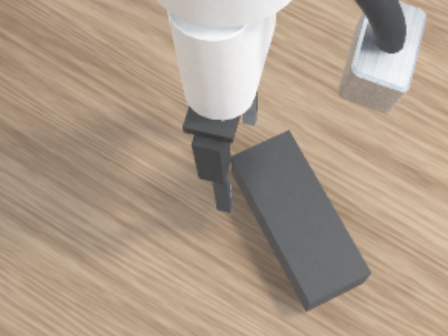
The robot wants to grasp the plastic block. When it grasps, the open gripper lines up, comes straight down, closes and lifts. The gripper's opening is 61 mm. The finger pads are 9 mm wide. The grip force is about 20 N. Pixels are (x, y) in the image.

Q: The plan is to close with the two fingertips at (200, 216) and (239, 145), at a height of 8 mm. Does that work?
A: No
